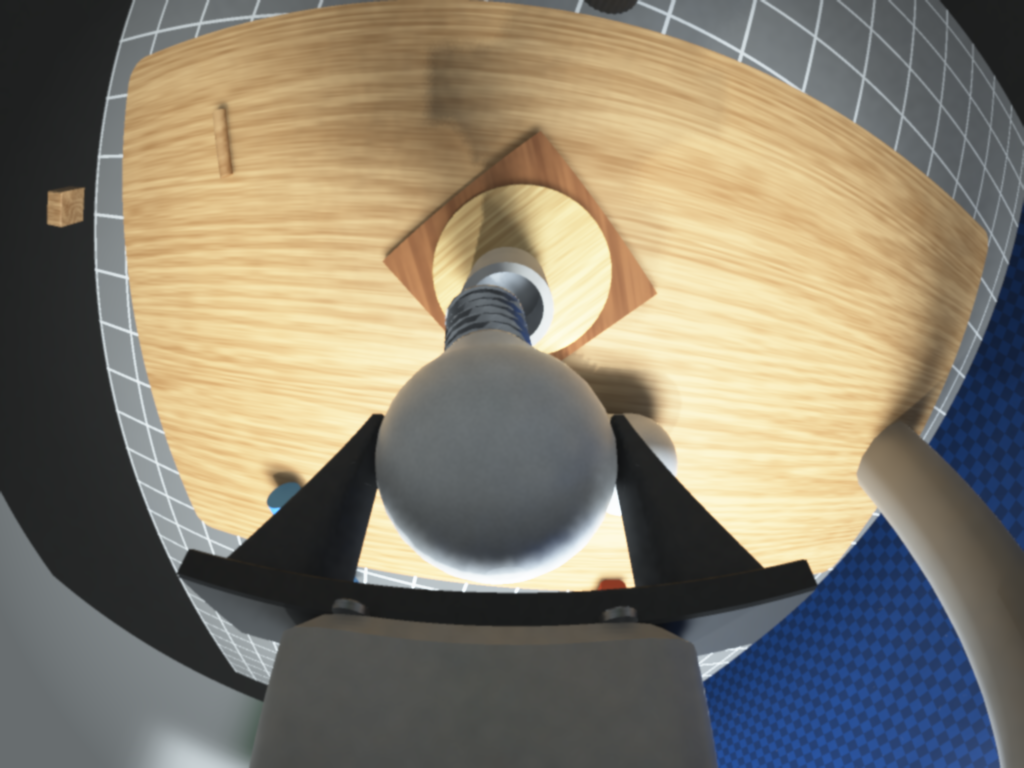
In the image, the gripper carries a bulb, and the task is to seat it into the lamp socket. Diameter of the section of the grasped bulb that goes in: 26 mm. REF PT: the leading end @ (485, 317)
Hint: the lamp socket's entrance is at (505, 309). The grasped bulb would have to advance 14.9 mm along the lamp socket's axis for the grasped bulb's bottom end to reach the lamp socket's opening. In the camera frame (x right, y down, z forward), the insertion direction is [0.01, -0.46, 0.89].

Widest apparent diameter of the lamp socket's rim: 76 px
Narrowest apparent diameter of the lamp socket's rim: 72 px
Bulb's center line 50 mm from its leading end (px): (494, 436)
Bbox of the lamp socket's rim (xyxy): [467, 272, 543, 344]
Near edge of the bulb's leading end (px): (490, 285)
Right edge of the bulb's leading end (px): (520, 319)
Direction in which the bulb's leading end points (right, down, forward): [-0.09, -0.68, 0.73]
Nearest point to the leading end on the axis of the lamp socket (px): (504, 322)
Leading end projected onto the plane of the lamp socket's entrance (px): (488, 304)
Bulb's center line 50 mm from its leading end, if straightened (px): (469, 390)
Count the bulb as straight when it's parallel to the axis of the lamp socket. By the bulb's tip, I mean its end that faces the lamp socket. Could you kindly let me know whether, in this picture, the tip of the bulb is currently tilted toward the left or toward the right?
The tip is tilted toward the left.
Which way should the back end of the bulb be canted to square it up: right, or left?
It should be canted left.
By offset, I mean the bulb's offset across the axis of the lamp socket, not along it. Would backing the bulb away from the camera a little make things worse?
No
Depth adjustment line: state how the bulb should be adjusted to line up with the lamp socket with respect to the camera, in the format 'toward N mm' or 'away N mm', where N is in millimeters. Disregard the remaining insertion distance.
away 1 mm
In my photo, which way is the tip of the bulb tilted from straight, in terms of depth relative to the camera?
Toward the camera
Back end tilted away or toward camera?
away
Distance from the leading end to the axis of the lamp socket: 7 mm
